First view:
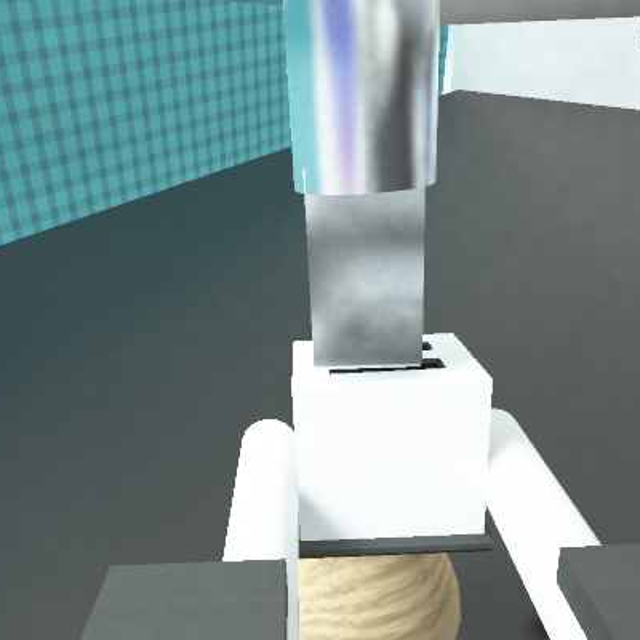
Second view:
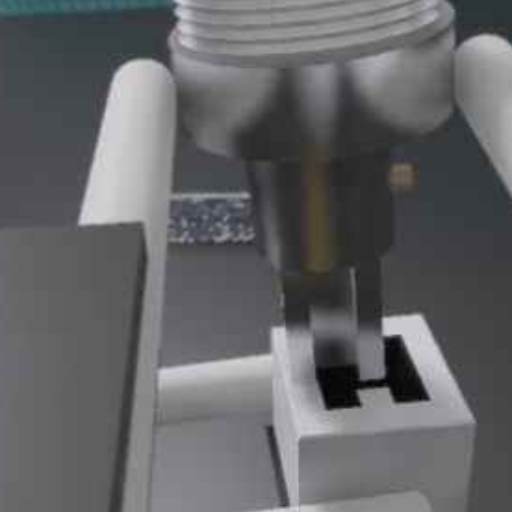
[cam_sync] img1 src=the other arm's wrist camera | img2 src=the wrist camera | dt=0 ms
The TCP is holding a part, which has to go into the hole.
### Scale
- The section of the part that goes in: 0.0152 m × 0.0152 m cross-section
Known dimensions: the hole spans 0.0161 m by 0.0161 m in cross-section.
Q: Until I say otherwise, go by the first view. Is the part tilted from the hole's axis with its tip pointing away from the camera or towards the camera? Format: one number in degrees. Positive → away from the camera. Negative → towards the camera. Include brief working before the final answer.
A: If it were straight, the part would be seen about 76° from end-on
It's seen about 72° from end-on
Its tail end leans 76 - 72 = 4° towards the camera, so its tip points away from the camera
So: 4

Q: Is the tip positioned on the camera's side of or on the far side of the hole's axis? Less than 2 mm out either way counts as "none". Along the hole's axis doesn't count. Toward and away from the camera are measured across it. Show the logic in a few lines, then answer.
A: The first view: tip at (367, 352), hole at (381, 356)
The second view: tip at (332, 353), hole at (365, 370)
Let g be the gap along the axis, d the offset away from the first view's camera, and s the offset to the right in the first view
s ≈ -2.1 mm
In the first view it looks 0.7 mm out along the axis: 0.97 g + 0.25 d = 0.7
In the second view it looks -5.6 mm across the axis (right is positive): 0.98 d + 0.18 s = -5.6
Solving: g = 2.1 mm, d = -5.3 mm
So: Camera's side

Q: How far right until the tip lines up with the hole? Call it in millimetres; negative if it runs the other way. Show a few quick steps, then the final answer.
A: Tip at (367, 352), hole at (381, 356)
Gap along the axis ≈ 2.1 mm
Pushed straight in, it lands at (368, 365)
Its miss has a component of 13.6 px left
Scale that way ≈ 6.54 px/mm
Offset = 13.6 / 6.54 = 2.1 mm
So: 2.1

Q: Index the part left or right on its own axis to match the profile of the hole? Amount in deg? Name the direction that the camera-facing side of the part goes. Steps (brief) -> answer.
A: Across its tip, its midline runs from (319, 353) to (416, 350)
Matched to the hole, that would run from (319, 355) to (416, 349)
So it's rolled about 5° left
So: 5° right

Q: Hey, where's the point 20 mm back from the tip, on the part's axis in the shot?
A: (365, 211)

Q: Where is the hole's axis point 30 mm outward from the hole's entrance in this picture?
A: (380, 148)

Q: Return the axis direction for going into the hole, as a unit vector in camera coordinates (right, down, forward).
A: [0.06, 0.92, 0.40]

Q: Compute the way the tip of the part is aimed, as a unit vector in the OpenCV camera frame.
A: [0.07, 0.89, 0.46]

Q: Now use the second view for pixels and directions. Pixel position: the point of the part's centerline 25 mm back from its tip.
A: (323, 230)

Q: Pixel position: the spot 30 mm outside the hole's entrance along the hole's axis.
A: (371, 219)

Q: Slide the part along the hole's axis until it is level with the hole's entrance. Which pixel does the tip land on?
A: (332, 363)
